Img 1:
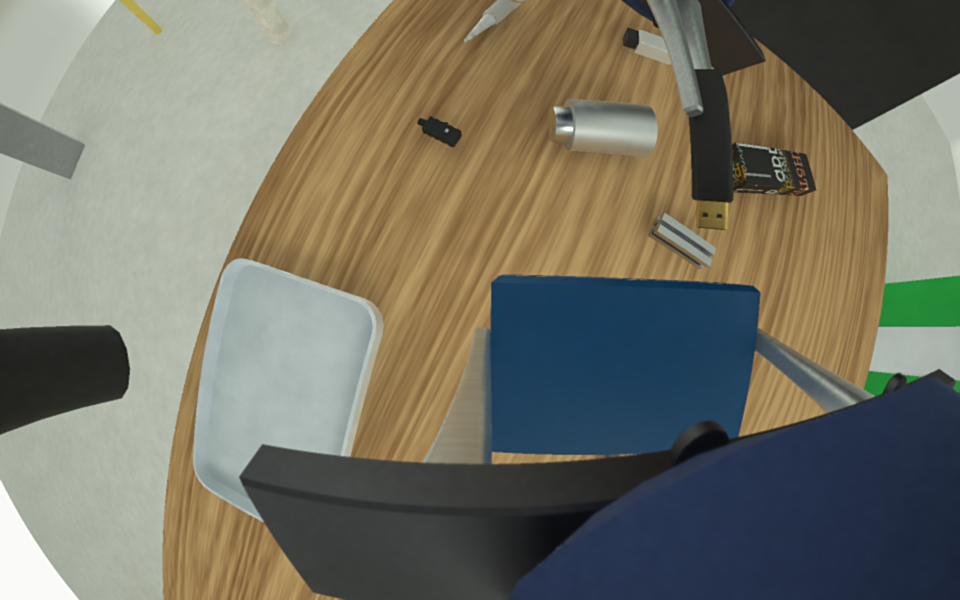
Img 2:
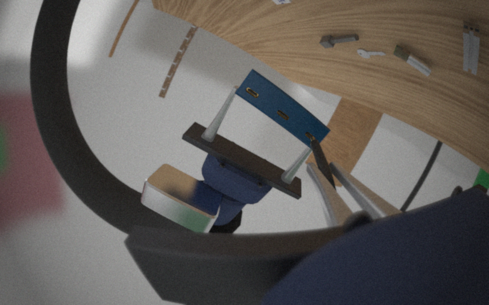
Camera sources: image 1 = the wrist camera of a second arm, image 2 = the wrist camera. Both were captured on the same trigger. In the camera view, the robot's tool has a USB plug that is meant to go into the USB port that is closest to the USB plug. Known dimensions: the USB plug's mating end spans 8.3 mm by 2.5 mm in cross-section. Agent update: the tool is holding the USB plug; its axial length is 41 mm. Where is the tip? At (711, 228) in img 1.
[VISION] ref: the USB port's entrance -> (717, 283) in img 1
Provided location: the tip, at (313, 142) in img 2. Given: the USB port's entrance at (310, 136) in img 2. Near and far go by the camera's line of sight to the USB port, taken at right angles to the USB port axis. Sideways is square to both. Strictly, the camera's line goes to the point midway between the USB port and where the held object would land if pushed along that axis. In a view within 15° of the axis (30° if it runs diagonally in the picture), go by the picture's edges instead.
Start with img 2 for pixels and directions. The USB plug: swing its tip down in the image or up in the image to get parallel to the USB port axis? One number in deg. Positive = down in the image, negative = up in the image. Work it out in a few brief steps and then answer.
Tip at (313, 142)
30 mm back along its center line: (324, 171)
If it were straight, that would be at (330, 166)
The difference has a component of 5.6 px down in the image
At about 1.97 px/mm, that's 5.6 / 1.97 = 2.8 mm
Its rear end leans asin(2.8 / 30) = 5° that way, so its tip points up in the image
Answer: 5
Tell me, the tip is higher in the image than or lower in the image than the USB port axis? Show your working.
Tip at (313, 142), USB port at (310, 136)
Gap along the axis ≈ 13.3 mm
Pushed straight in, it lands at (308, 134)
Its miss has a component of 1.6 px up in the image
Scale that way ≈ 1.44 px/mm
Offset = 1.6 / 1.44 = 1.1 mm
Answer: Higher
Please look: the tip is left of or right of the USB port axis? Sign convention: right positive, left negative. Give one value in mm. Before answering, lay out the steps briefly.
Tip at (313, 142), USB port at (310, 136)
Gap along the axis ≈ 13.3 mm
Pushed straight in, it lands at (308, 134)
Its miss has a component of 2.2 px left
Scale that way ≈ 1.43 px/mm
Offset = 2.2 / 1.43 = 1.5 mm
Answer: -1.5
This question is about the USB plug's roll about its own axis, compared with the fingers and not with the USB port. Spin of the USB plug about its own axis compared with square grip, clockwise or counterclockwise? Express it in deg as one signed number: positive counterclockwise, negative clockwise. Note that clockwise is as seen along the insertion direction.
26
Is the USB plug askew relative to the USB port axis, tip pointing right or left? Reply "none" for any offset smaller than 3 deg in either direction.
Right
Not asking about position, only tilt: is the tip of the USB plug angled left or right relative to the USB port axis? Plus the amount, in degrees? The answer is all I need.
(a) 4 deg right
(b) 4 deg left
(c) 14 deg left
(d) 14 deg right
a
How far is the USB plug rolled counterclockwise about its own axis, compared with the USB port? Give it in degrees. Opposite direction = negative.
-28
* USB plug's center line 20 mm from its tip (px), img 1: (711, 149)
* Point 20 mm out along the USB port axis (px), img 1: (717, 203)
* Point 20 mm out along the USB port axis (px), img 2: (319, 148)
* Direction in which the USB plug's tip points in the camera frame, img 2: [0.15, -0.49, 0.86]
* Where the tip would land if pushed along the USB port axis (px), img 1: (710, 282)
